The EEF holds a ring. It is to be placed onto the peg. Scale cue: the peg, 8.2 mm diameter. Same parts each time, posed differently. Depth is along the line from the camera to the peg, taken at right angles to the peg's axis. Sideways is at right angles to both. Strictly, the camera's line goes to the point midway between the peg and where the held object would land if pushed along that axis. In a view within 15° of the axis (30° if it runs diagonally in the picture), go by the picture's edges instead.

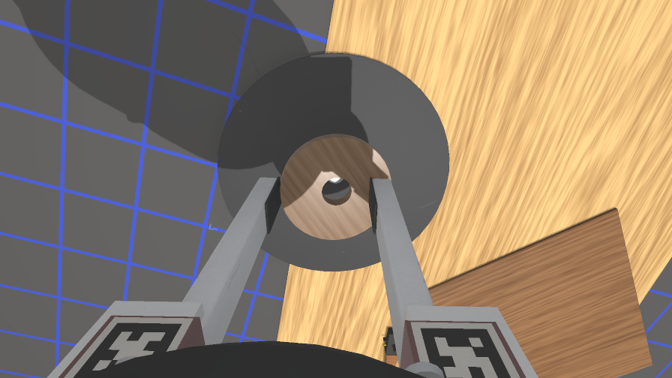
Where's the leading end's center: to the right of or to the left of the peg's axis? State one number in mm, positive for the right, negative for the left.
-0.6
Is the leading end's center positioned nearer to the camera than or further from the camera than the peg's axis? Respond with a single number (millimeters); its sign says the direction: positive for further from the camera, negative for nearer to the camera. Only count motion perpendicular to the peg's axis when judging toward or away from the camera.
0.7
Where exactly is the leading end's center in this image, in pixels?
(335, 186)
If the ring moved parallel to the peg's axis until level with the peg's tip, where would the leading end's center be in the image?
(334, 177)
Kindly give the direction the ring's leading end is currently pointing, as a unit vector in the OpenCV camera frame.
[-0.12, -0.39, 0.91]

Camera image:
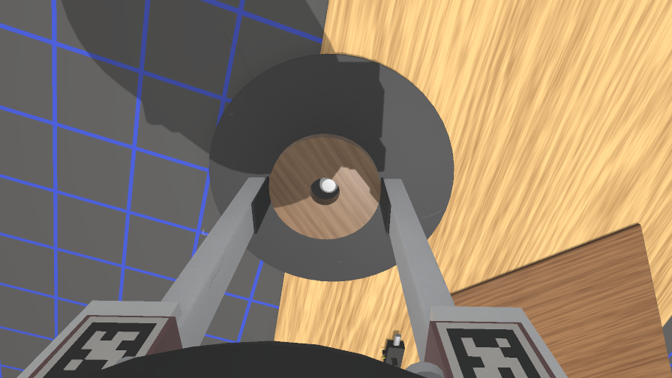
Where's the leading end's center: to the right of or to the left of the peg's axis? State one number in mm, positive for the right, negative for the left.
-1.5
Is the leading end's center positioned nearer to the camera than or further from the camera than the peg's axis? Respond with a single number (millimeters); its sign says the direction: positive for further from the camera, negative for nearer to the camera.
0.5
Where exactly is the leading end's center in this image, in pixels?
(325, 186)
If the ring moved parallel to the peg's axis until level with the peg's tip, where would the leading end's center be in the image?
(325, 186)
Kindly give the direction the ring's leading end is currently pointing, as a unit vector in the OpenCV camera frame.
[0.02, -0.40, 0.91]

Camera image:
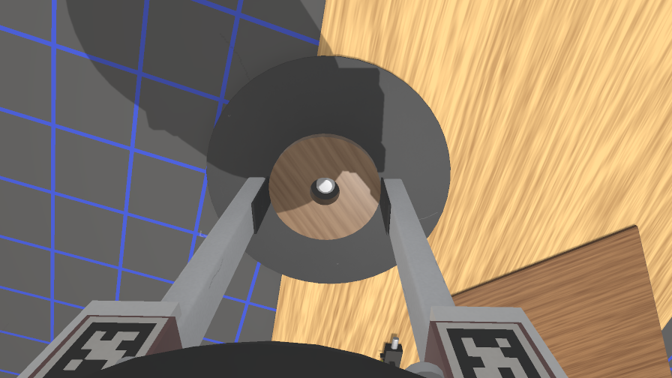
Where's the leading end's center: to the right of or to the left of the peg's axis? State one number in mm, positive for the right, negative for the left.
0.0
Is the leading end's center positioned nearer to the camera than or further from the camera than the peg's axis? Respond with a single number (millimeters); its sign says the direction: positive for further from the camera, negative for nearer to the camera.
0.0
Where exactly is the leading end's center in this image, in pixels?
(325, 186)
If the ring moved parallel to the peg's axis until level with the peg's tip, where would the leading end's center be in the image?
(325, 186)
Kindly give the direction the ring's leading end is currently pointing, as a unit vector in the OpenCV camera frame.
[0.02, -0.39, 0.92]

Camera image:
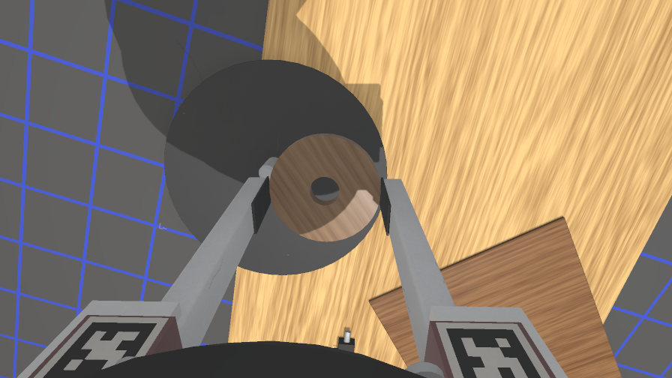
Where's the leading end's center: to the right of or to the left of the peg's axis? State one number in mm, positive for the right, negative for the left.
27.1
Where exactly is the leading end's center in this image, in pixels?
(325, 187)
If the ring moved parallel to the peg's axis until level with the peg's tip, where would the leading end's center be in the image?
(327, 176)
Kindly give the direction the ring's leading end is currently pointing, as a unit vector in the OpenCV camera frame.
[0.06, -0.31, 0.95]

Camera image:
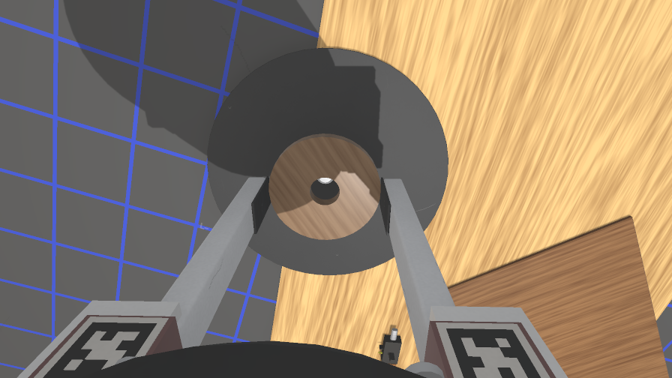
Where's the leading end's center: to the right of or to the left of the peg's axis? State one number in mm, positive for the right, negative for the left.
0.6
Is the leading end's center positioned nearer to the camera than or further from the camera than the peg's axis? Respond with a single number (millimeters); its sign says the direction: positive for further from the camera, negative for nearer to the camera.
3.1
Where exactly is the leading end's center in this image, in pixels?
(325, 186)
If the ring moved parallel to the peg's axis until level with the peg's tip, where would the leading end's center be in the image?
(325, 182)
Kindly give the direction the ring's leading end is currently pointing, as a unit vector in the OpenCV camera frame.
[0.01, -0.39, 0.92]

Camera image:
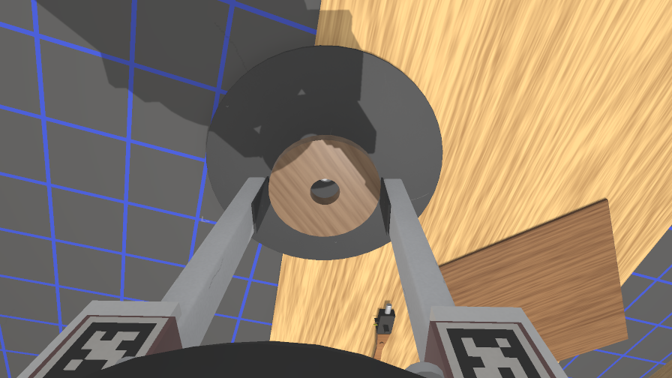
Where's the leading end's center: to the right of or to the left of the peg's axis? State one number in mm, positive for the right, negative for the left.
-0.9
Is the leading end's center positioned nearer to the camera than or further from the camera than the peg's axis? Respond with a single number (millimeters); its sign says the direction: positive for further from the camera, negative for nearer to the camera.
0.4
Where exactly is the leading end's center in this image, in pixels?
(324, 185)
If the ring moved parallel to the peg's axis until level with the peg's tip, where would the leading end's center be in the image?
(324, 176)
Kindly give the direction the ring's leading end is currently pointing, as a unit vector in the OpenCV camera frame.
[-0.05, -0.50, 0.87]

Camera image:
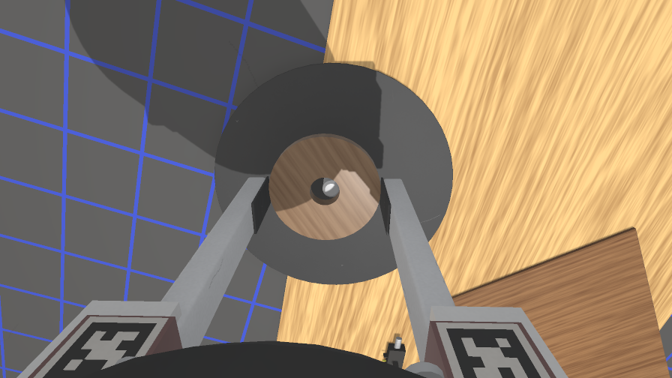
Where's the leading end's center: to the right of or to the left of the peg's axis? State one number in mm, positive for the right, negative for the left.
-2.8
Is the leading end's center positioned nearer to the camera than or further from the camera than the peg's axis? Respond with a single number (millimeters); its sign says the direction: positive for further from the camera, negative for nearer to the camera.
-2.8
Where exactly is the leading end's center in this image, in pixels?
(325, 186)
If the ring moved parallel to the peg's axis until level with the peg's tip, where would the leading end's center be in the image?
(325, 183)
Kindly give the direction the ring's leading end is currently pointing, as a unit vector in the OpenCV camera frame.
[0.02, -0.38, 0.93]

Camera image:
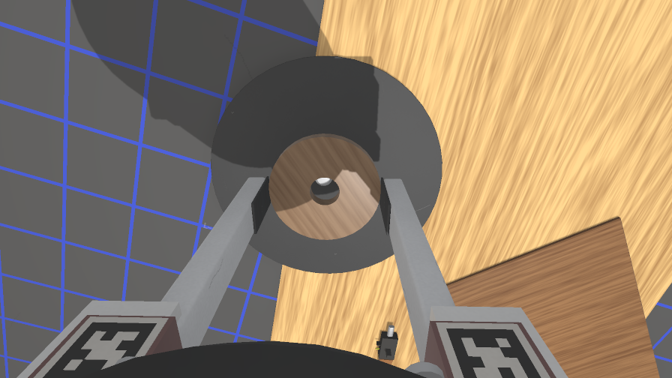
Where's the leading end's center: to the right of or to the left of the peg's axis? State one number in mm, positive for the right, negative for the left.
1.3
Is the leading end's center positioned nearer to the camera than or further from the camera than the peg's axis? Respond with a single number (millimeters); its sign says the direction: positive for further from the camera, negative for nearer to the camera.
-0.6
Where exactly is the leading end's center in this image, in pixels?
(325, 186)
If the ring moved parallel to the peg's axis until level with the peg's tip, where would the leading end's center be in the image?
(326, 177)
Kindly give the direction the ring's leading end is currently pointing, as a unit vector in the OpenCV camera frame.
[0.02, -0.39, 0.92]
